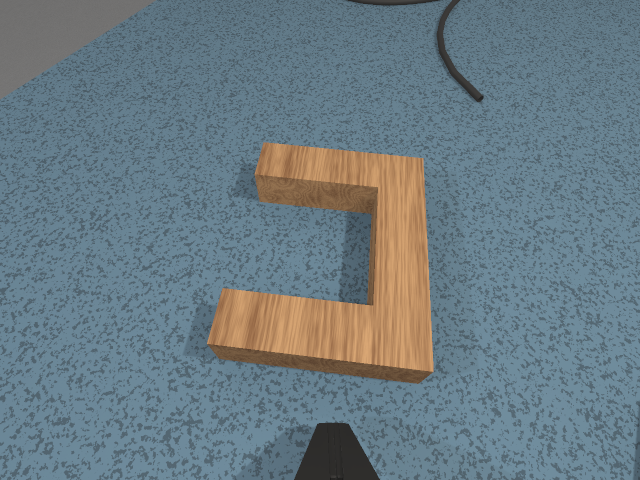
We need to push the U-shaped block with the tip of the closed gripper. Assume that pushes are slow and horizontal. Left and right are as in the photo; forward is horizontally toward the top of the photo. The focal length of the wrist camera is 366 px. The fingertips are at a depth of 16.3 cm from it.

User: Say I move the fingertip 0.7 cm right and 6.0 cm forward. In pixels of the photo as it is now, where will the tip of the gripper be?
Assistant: [344, 302]

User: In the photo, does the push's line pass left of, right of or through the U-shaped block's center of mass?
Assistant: Through it

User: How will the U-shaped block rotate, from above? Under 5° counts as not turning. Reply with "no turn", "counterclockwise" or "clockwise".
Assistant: no turn

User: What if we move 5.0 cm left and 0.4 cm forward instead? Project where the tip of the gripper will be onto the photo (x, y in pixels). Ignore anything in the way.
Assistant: [221, 417]
